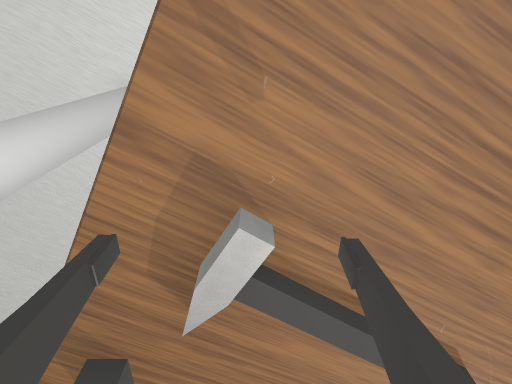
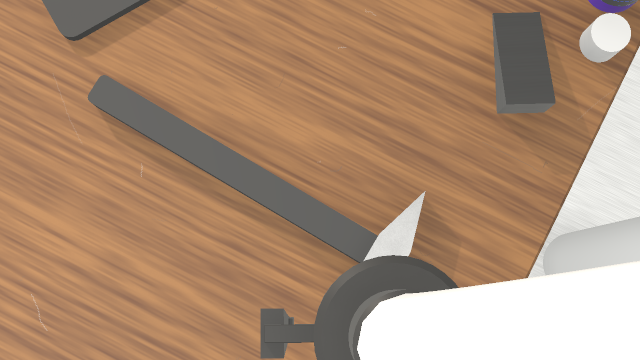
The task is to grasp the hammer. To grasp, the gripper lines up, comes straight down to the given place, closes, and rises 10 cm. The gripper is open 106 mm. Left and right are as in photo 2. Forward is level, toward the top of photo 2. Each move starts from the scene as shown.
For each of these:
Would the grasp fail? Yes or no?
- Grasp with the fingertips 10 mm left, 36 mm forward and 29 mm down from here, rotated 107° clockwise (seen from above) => No
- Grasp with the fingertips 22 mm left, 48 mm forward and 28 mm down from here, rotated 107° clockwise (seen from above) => No
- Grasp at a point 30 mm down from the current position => Yes
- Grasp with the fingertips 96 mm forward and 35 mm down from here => Yes
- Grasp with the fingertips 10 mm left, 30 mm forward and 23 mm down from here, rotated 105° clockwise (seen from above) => Yes
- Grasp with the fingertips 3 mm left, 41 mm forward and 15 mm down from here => Yes
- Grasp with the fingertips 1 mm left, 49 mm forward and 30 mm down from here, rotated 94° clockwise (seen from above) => No
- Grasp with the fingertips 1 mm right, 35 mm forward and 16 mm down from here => Yes
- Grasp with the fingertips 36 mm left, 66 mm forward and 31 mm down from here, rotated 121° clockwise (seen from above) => No
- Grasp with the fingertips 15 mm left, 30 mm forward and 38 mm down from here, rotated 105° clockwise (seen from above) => No
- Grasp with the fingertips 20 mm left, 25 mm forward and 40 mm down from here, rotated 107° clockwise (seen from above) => No
